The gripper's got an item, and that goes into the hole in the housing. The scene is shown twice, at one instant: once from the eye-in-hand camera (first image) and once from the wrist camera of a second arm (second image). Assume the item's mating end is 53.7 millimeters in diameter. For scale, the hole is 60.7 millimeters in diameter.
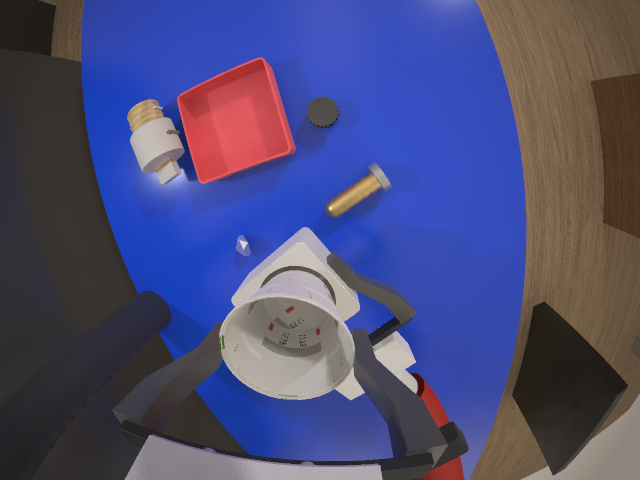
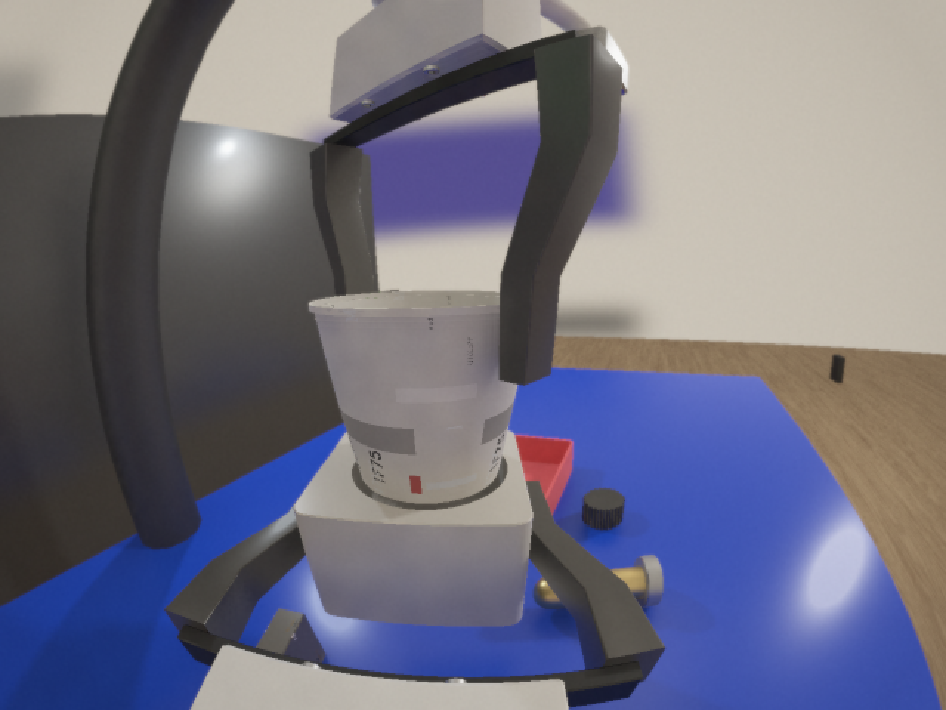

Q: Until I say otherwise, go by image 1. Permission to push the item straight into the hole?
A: Yes. It's lined up and straight, so push it straight in.
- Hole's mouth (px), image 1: [296, 302]
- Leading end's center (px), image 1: [296, 302]
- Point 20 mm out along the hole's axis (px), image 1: [293, 315]
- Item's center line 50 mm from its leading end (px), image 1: [288, 341]
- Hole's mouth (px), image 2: [429, 465]
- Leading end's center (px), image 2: [429, 465]
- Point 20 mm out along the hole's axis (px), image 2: [427, 418]
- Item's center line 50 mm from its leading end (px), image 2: [424, 337]
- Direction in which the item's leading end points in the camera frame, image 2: [0.00, 0.97, 0.23]
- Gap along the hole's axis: 0.1 mm
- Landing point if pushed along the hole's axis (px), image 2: [429, 465]
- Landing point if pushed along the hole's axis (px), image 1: [296, 302]
